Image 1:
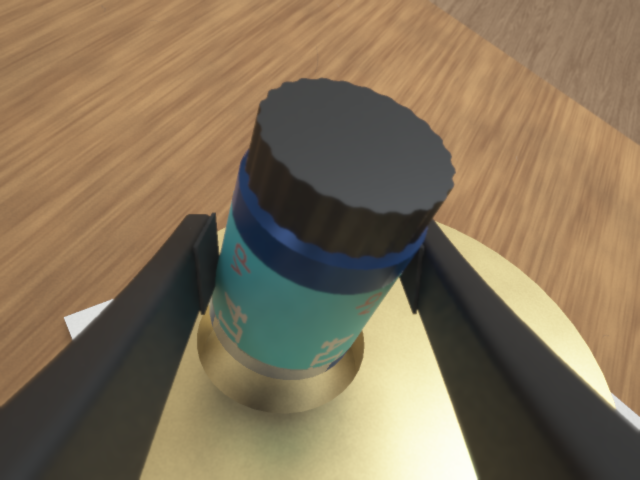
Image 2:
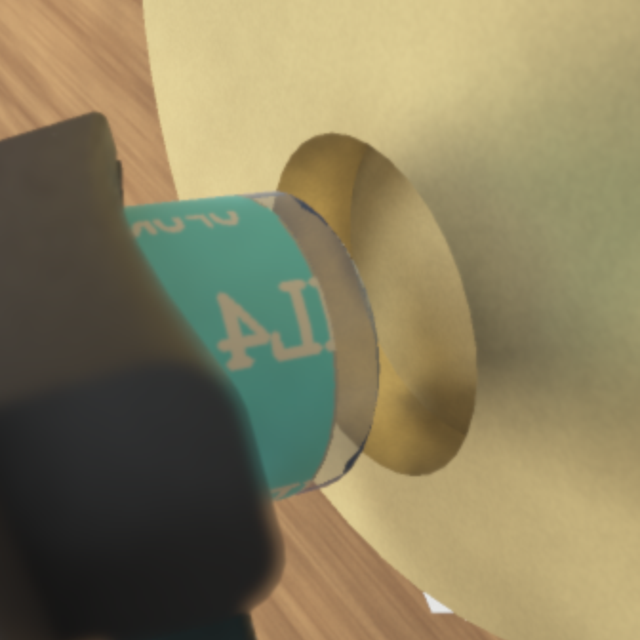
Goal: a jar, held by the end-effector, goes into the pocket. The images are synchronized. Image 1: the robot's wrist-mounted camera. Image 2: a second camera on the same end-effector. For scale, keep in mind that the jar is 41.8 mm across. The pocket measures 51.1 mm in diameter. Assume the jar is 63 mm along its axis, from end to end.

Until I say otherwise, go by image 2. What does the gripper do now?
Tilt the jar's rear end 6 degrees toward the bottom of the picture and 9 degrees away from the viewer, pivoting on its leading end. Then slide it straight in.
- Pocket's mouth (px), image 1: [282, 334]
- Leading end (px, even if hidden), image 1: [282, 313]
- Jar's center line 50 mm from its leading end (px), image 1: [337, 188]
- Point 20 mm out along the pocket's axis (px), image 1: [287, 291]
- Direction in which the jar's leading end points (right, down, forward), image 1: [-0.29, 0.64, 0.71]
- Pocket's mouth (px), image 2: [357, 308]
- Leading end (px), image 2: [291, 339]
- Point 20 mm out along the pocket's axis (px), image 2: [234, 348]
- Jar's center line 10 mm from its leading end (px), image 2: [229, 350]
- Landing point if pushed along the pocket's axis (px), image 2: [363, 315]
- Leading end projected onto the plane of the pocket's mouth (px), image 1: [279, 338]

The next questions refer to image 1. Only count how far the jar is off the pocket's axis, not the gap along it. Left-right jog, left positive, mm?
-0.6 mm

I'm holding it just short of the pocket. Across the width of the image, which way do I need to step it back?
To the right.
